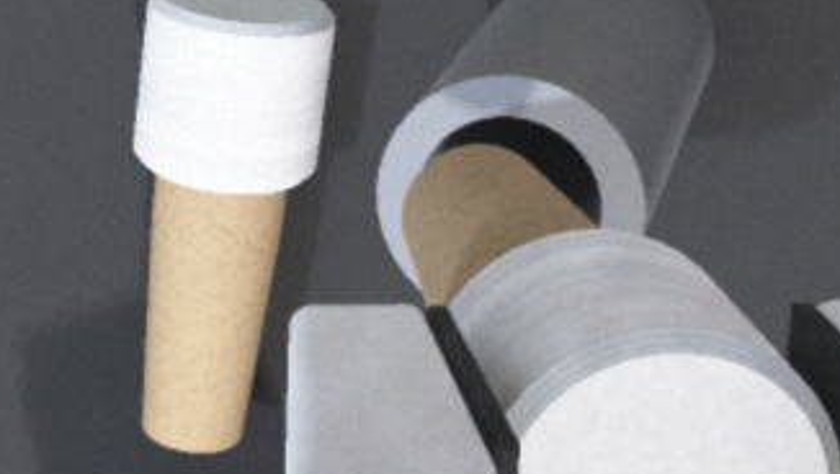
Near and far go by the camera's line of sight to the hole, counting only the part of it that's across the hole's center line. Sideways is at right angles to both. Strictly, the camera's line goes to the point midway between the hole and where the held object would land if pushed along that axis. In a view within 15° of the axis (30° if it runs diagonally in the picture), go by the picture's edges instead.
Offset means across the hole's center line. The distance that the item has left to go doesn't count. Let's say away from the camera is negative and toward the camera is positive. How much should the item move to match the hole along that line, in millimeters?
-2 mm

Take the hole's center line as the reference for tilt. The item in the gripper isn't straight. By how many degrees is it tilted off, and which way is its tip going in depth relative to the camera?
12°, tip away from the camera

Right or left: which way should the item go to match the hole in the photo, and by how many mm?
Right, 2 mm

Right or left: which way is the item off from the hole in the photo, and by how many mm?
Left, 2 mm

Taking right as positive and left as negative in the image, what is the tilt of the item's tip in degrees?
-19°

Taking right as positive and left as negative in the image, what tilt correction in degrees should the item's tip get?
19°

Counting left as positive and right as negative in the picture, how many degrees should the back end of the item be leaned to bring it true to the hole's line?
19°
